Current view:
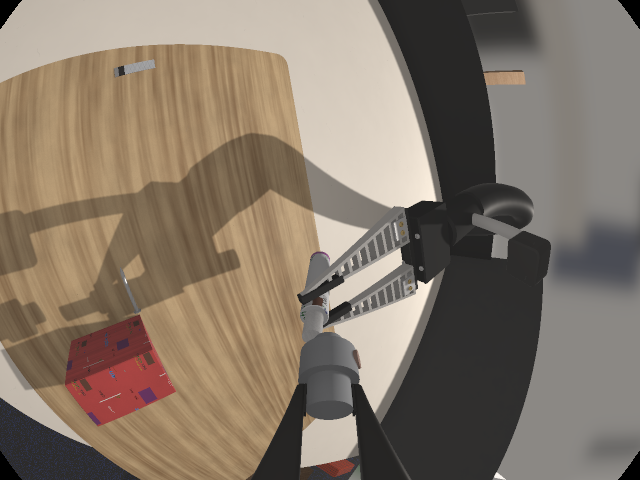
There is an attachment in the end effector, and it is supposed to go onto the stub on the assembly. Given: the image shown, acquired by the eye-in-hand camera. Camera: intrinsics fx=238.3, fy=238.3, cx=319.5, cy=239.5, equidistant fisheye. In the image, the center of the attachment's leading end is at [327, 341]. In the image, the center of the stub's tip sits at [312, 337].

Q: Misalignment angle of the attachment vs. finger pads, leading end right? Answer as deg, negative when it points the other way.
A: 0
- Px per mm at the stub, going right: 1.5
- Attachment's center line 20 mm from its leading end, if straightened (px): [327, 366]
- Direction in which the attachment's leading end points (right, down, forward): [0.01, -0.38, 0.92]
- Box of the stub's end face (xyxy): [301, 330, 322, 344]
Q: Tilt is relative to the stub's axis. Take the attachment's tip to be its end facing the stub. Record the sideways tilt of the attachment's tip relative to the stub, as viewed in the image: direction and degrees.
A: Left, 2°
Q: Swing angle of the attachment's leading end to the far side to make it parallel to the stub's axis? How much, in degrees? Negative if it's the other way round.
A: 2
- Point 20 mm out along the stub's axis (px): [309, 359]
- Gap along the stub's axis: 10.8 mm
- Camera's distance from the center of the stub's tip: 16.1 cm
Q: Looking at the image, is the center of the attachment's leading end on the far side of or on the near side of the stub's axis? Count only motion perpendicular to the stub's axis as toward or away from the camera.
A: Near side
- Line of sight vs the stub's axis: 44°
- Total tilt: 3°
